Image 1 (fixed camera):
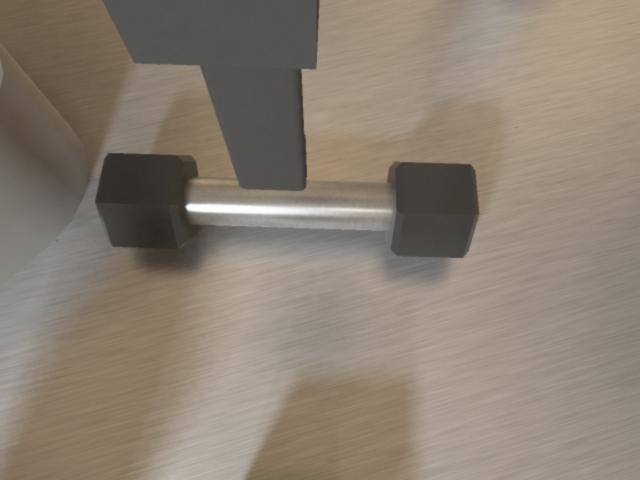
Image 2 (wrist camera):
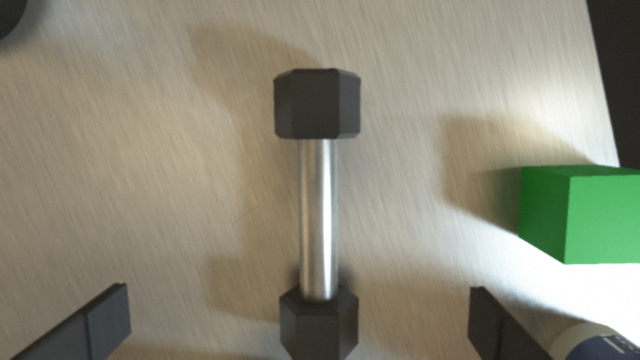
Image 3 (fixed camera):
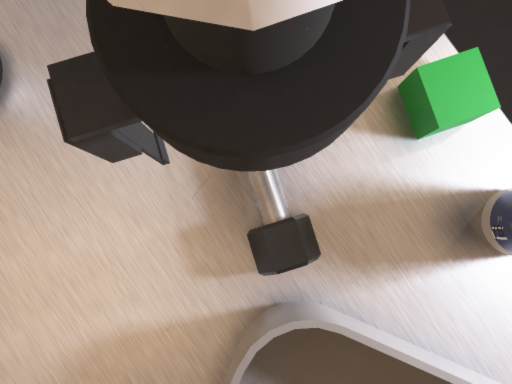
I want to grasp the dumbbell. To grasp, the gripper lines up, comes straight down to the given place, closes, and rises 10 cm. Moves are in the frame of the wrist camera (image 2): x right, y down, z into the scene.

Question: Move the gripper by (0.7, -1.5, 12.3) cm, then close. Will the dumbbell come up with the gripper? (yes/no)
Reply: yes

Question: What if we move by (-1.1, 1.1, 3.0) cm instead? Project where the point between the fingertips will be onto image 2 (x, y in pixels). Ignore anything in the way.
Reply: (271, 310)

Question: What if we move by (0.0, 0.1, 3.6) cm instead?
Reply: (302, 277)

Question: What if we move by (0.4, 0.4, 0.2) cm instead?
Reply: (310, 321)
